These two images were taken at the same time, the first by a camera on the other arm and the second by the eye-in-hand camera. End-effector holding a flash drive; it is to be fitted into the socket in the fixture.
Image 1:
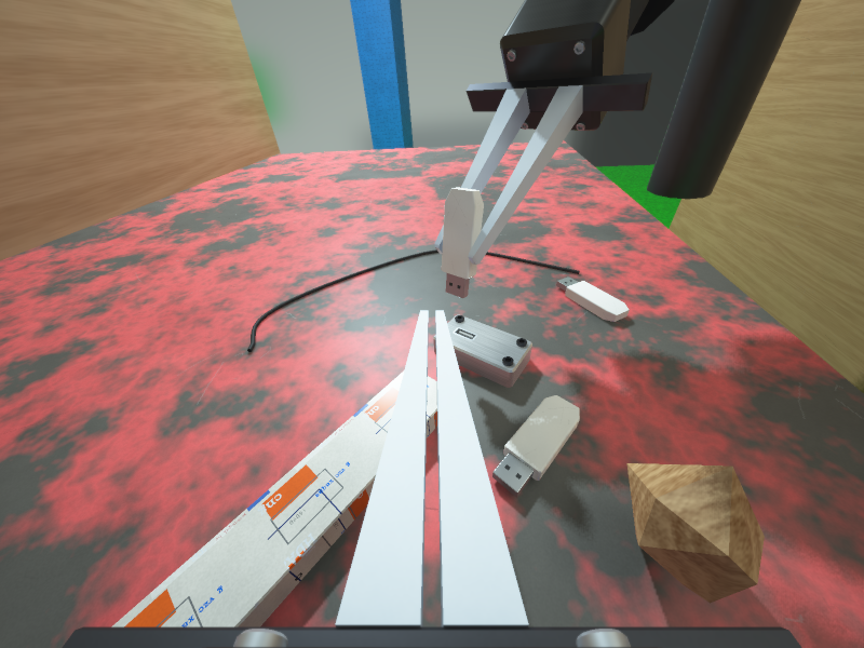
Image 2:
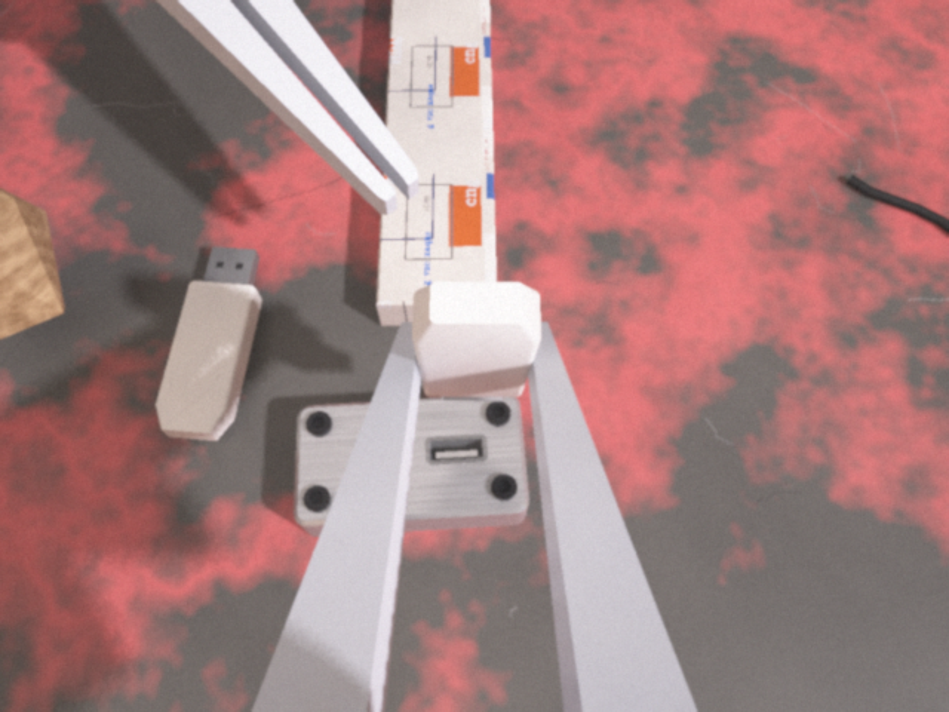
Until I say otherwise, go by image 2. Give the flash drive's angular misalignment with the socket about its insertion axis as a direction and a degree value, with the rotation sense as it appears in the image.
clockwise 3 deg
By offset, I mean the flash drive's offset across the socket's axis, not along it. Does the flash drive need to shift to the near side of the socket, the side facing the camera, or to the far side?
near
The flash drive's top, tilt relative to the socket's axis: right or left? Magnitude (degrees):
0°
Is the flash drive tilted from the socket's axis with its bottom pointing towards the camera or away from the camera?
Away
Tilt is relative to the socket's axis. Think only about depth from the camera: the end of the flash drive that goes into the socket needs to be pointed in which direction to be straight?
Toward the camera
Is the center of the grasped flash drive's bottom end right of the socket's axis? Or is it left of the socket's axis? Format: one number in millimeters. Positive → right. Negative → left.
4
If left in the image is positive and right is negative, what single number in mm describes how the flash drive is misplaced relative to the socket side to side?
-4 mm
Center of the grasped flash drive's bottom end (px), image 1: (456, 294)
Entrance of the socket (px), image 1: (465, 333)
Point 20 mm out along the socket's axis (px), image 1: (465, 306)
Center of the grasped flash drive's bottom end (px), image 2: (472, 389)
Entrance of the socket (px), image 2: (456, 449)
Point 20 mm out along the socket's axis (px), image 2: (454, 419)
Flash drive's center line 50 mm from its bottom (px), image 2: (476, 309)
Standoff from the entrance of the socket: 29 mm
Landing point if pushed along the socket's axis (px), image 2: (473, 436)
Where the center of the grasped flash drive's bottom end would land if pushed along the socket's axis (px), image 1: (457, 334)
